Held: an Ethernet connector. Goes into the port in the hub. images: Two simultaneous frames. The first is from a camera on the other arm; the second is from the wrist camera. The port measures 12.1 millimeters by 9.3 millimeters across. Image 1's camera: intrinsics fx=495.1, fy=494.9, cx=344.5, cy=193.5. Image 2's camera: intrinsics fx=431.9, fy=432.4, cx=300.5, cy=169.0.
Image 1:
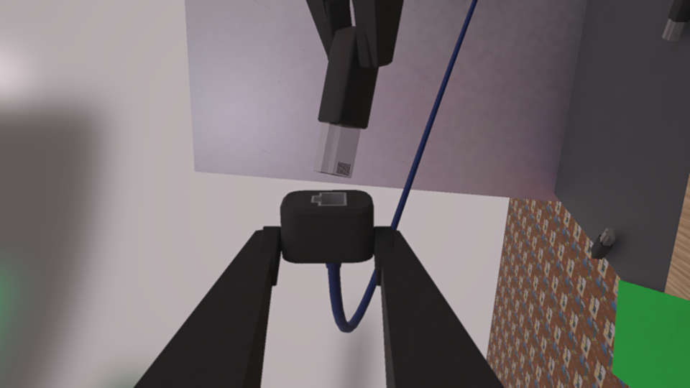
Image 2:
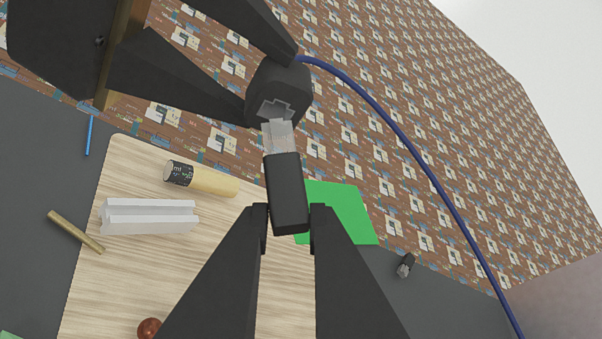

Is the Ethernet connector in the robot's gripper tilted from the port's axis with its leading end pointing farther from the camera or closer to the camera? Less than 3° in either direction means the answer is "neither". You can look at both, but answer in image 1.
Closer
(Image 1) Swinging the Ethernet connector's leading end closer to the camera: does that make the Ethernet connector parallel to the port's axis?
No
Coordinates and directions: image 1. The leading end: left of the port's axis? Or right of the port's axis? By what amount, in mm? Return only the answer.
0.1 mm right
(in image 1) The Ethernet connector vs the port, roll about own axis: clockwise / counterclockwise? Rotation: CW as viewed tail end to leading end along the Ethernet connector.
Counterclockwise
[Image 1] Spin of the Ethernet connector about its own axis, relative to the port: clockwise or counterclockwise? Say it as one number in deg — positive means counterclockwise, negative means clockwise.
27.6
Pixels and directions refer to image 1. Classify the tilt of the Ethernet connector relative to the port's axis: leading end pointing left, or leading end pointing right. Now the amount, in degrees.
11.4° left
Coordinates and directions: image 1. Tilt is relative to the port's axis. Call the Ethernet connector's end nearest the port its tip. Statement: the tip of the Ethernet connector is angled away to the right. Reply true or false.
false
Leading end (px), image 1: (332, 174)
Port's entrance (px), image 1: (332, 198)
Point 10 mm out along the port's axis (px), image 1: (332, 167)
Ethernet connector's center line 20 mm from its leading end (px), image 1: (344, 108)
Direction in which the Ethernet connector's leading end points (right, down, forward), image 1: [-0.19, 0.98, 0.07]
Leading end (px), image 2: (276, 126)
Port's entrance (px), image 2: (275, 112)
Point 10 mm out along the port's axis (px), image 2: (276, 129)
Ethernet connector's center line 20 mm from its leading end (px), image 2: (282, 171)
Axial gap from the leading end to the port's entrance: 7.7 mm
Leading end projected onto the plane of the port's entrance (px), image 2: (276, 113)
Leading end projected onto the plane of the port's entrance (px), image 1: (333, 198)
